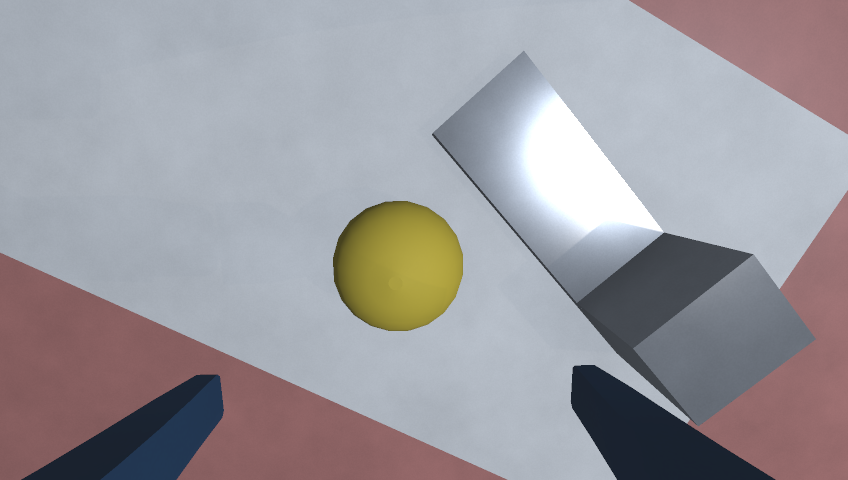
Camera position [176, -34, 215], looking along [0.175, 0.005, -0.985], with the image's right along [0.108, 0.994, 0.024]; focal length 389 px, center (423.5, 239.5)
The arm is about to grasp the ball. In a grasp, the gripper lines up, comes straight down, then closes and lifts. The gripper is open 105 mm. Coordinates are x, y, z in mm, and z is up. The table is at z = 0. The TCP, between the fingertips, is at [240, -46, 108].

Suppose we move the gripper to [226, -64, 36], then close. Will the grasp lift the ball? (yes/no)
yes

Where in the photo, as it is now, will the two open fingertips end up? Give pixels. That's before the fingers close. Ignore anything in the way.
[252, 285] and [473, 281]

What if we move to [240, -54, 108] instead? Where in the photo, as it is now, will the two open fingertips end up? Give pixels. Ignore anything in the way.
[196, 396] and [546, 387]

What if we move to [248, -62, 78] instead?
[224, 374] and [502, 367]

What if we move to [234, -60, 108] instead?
[172, 381] and [525, 372]
